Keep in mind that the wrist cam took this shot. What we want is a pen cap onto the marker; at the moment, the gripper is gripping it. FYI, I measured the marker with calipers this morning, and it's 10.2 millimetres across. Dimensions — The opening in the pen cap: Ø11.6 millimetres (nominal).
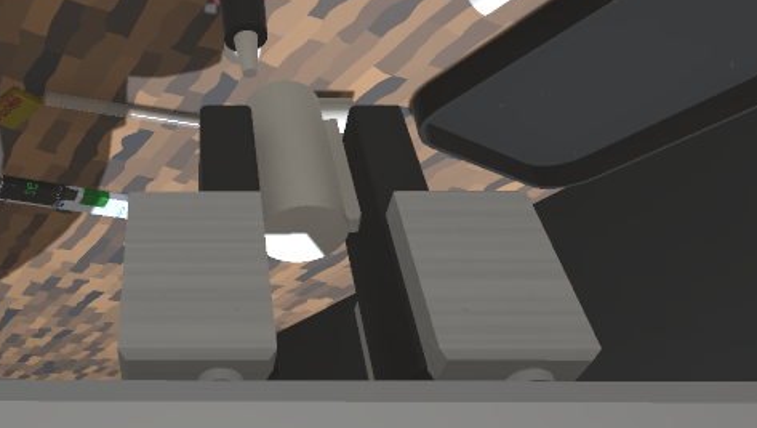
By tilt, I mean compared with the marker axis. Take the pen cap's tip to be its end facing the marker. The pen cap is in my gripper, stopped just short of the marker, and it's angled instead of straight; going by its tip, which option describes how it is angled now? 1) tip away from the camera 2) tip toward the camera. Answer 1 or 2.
1

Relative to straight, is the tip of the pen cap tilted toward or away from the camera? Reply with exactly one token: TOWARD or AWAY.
AWAY

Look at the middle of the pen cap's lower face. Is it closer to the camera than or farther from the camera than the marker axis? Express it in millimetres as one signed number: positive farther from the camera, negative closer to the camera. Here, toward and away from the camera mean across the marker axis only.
4.3

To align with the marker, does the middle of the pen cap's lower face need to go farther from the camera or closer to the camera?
closer

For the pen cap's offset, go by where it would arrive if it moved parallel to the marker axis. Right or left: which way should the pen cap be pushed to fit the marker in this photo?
It should be pushed to the left.

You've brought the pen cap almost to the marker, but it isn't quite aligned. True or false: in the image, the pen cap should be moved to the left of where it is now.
True
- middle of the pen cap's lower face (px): (280, 109)
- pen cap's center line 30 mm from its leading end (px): (300, 224)
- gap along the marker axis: 6.8 mm
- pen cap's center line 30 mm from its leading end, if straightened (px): (299, 245)
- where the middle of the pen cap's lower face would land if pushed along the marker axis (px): (277, 82)
